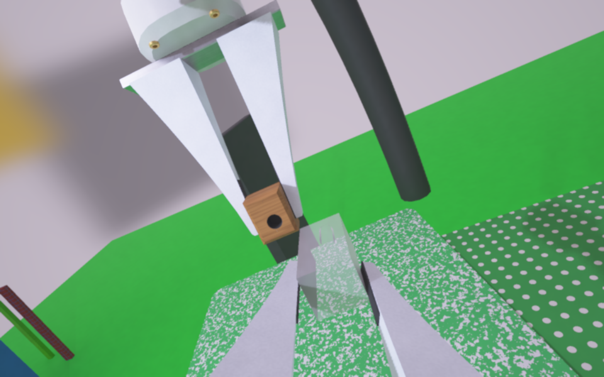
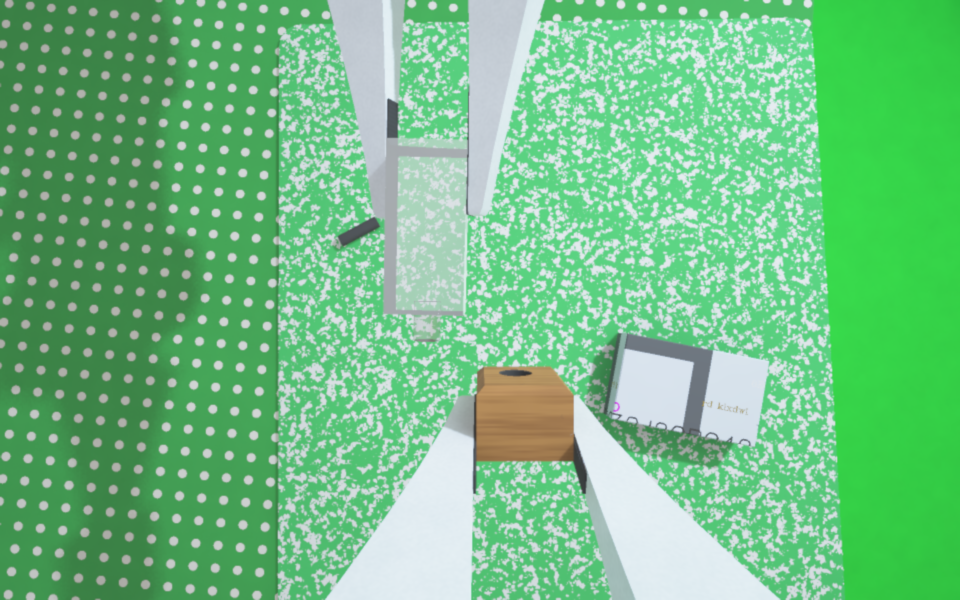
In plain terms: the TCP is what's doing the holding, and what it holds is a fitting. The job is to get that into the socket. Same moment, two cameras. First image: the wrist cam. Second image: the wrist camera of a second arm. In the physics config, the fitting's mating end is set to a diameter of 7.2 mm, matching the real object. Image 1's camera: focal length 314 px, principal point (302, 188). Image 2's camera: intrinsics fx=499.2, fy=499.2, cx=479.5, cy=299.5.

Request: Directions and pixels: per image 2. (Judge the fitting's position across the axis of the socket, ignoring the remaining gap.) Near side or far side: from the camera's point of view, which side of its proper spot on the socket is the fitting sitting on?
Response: Far side

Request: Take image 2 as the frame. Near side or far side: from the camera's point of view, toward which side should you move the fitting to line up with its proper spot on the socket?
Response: Near side

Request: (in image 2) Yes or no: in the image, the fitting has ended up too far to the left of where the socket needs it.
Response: Yes

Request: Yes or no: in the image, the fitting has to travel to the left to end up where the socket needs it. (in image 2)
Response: No
